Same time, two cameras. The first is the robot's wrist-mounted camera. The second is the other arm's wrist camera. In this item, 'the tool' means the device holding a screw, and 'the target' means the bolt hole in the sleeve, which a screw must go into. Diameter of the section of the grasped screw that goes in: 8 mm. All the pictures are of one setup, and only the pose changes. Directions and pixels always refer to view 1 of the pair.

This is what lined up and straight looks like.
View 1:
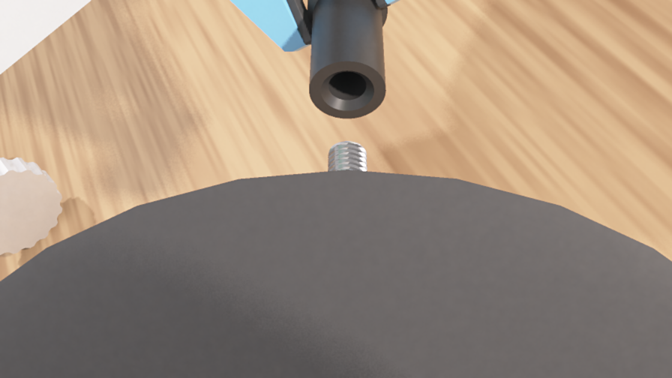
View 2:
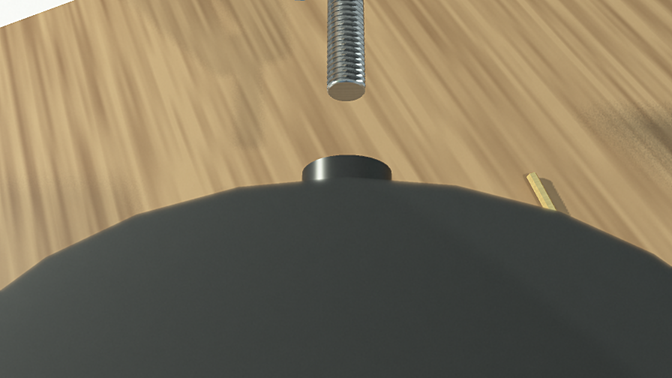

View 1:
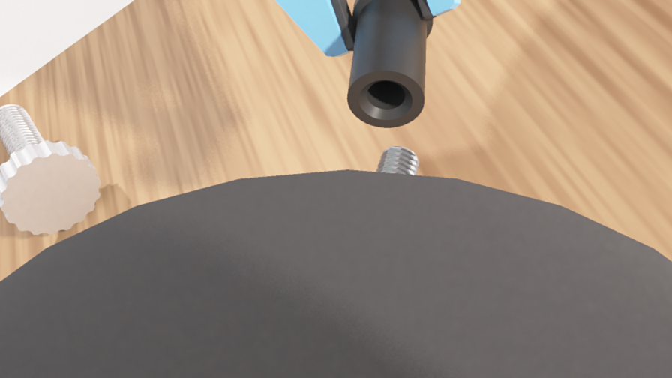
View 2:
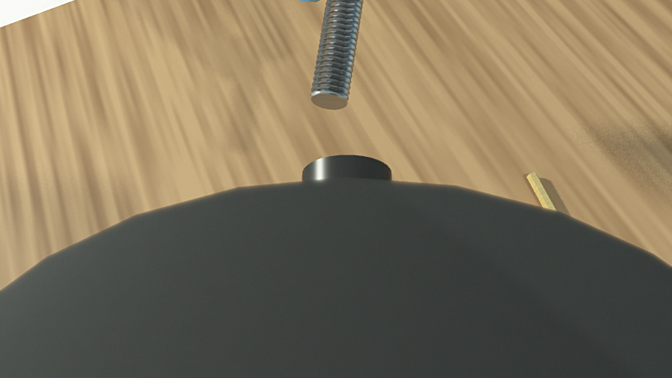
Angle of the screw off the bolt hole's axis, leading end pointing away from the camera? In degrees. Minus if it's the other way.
1
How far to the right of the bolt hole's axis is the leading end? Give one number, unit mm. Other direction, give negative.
4.0
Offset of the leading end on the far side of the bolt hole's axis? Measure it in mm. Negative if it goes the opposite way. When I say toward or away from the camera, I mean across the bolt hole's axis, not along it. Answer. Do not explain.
-0.2
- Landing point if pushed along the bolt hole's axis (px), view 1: (403, 100)
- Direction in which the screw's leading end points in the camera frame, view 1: [0.28, -0.73, 0.62]

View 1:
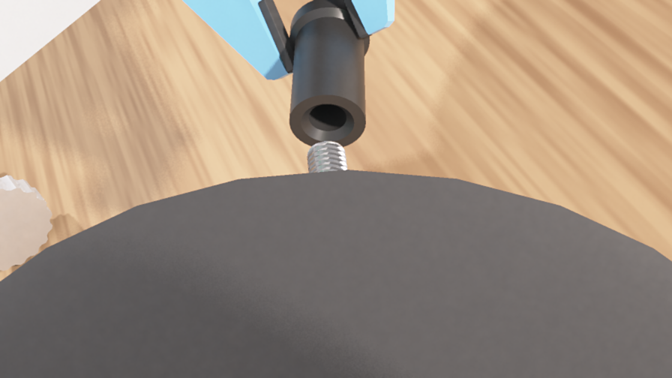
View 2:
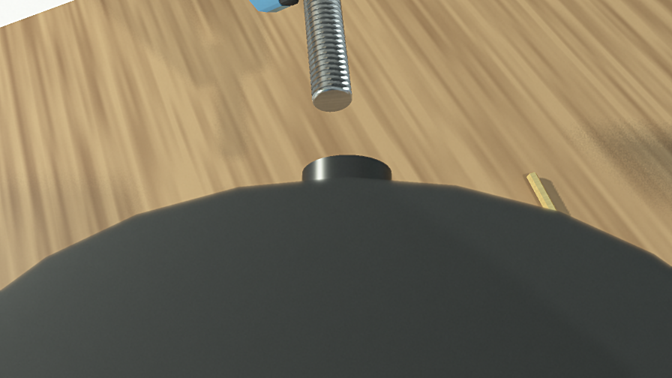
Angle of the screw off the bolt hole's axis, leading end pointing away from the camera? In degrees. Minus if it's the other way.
0
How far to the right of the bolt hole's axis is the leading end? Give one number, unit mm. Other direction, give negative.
-0.2
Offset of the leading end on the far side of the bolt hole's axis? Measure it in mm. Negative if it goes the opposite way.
-5.0
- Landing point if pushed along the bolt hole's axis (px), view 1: (327, 106)
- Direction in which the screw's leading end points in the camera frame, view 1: [-0.10, -0.77, 0.63]

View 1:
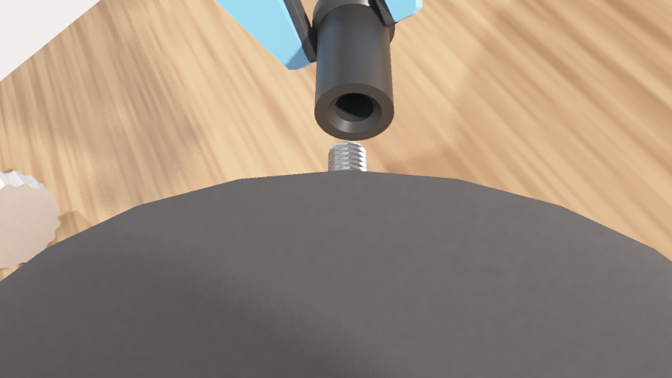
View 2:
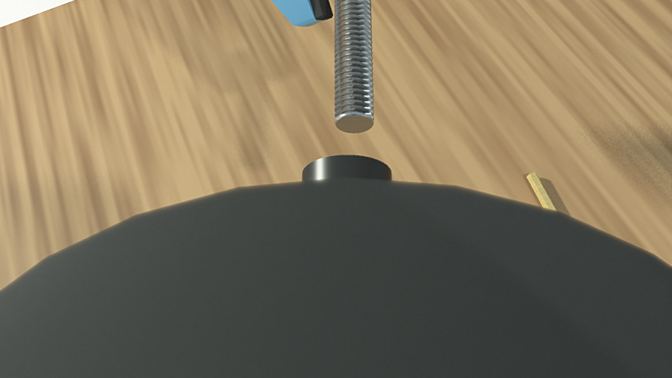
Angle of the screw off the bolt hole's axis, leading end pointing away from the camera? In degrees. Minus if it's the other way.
0
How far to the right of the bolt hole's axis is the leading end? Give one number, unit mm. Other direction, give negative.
-1.4
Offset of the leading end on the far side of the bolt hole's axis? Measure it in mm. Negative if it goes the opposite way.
0.6
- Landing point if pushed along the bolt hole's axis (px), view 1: (347, 115)
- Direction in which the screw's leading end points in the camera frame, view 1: [0.01, -0.77, 0.63]
